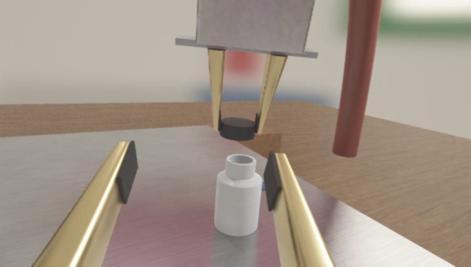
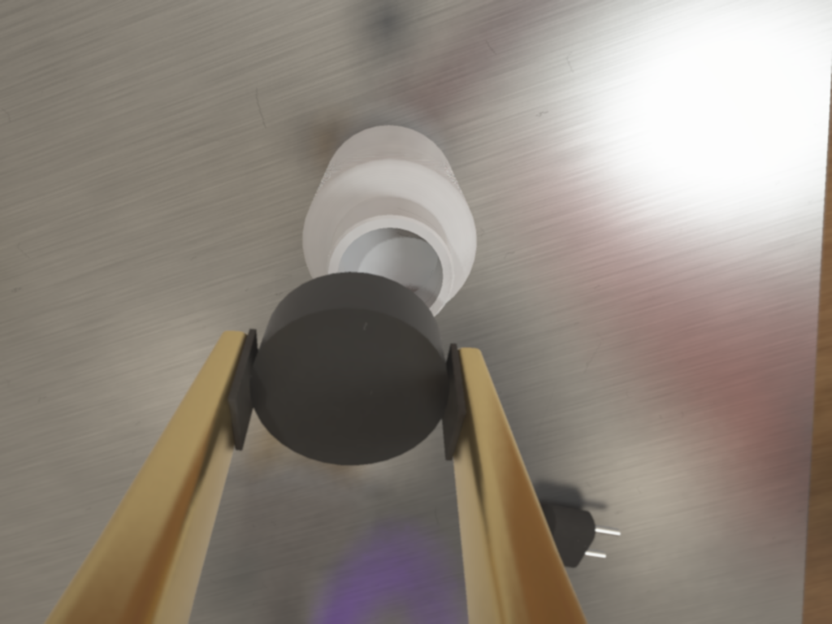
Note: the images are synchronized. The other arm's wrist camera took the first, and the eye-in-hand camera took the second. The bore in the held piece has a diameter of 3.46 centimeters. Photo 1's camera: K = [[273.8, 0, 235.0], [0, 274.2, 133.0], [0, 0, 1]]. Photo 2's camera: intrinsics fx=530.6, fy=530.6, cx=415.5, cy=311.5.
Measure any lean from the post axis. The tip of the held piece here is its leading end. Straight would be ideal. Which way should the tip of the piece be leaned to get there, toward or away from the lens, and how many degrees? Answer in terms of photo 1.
Toward the lens, 2°
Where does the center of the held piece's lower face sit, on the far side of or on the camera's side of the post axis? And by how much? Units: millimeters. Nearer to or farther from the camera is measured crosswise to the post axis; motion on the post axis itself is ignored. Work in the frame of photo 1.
5.7 mm to the camera's side
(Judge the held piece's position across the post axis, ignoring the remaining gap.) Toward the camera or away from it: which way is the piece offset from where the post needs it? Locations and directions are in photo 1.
Toward
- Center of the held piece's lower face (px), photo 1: (236, 135)
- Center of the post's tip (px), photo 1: (241, 159)
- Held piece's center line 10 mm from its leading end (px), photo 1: (237, 126)
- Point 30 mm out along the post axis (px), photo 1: (243, 133)
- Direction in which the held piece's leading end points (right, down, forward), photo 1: [-0.09, 0.95, 0.29]
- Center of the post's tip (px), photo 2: (390, 278)
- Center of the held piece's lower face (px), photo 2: (354, 350)
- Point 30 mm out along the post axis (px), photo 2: (391, 336)
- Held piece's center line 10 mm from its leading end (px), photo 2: (352, 378)
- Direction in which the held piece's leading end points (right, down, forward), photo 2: [-0.06, -0.50, 0.87]
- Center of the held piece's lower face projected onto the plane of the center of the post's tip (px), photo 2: (360, 292)
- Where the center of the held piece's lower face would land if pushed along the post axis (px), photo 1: (234, 160)
